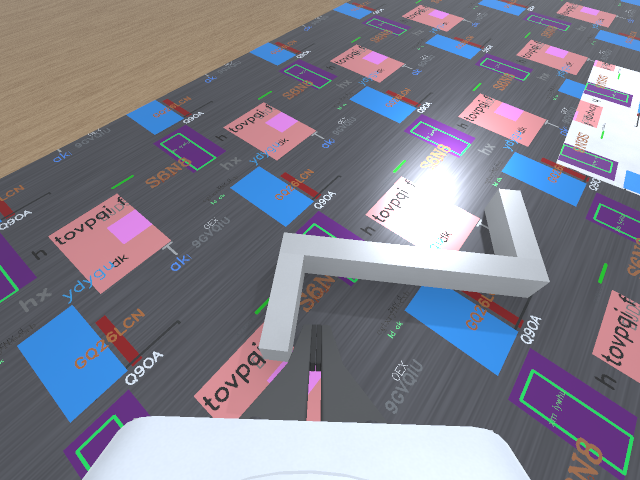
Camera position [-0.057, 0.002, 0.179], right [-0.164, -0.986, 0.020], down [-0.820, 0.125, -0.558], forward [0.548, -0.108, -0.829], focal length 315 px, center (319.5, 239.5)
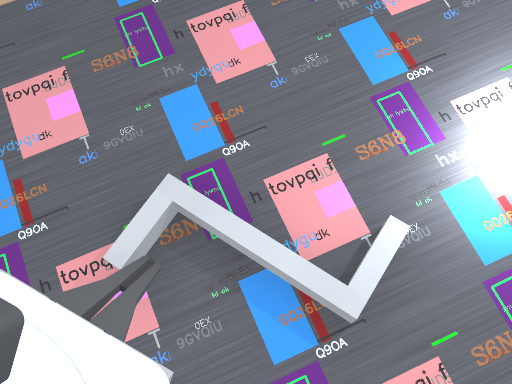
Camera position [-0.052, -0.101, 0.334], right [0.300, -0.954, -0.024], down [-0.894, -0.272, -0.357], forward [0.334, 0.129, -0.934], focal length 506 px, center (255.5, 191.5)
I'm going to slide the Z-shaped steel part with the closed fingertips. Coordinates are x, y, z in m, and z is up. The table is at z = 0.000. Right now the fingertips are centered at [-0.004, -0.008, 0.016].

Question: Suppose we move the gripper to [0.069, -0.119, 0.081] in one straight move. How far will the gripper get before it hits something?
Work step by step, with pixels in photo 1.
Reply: Path of the gripper's tip: [316, 328] to [508, 117]
Height above the table: 0.016 m to 0.081 m
Nothing is in the way.
Answer: All the way

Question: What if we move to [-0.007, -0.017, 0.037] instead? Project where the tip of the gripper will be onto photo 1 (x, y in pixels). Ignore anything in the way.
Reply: [338, 318]

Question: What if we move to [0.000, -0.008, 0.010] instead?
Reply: [315, 325]

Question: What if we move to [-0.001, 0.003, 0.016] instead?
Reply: [296, 327]
